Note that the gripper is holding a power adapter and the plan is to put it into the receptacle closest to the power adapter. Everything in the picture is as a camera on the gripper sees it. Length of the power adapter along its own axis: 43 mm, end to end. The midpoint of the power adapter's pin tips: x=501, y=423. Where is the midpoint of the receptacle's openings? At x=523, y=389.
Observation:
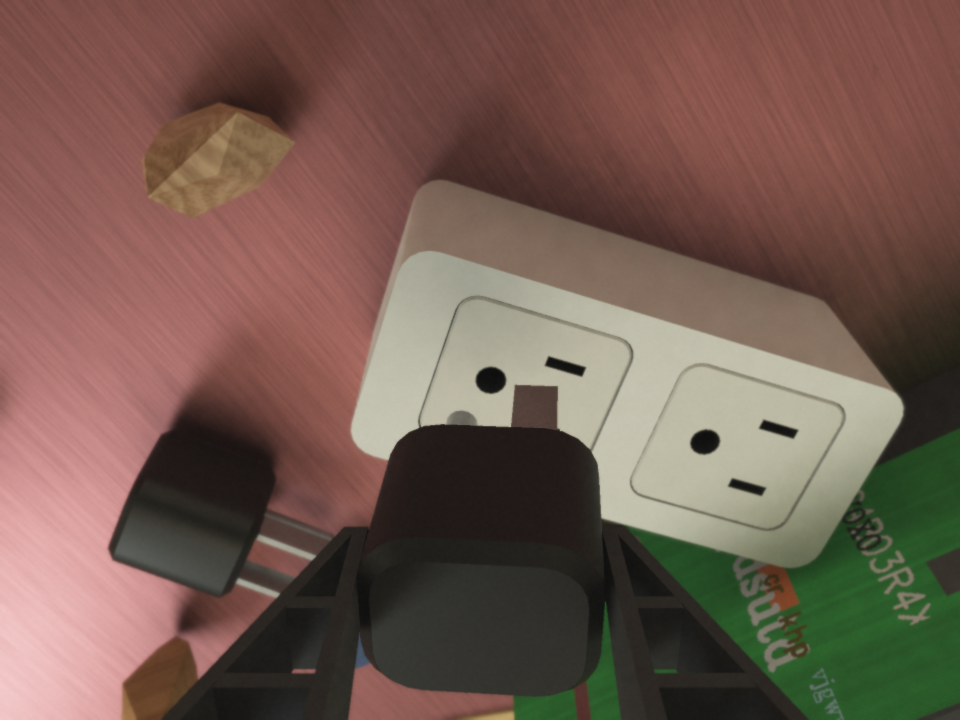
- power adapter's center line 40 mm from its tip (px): x=480, y=612
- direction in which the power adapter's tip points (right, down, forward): [0.07, -0.48, 0.87]
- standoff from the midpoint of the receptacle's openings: 18.1 mm
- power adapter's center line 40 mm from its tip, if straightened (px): x=506, y=606
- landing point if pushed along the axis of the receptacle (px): x=499, y=367

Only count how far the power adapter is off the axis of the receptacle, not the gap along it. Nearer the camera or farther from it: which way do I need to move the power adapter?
Farther from it.

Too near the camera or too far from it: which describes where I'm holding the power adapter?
Too near the camera.

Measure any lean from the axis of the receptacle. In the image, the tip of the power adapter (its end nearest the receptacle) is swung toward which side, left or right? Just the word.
right

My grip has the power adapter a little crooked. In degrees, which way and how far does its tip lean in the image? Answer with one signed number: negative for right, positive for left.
-4°

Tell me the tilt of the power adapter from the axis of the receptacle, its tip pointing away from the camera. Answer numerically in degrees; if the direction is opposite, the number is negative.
-1

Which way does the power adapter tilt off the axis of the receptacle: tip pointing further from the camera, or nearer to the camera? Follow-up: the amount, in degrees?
nearer, 1°

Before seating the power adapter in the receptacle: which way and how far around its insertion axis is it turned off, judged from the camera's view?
counterclockwise 18°

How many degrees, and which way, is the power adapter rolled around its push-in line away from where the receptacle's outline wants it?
18° counterclockwise.
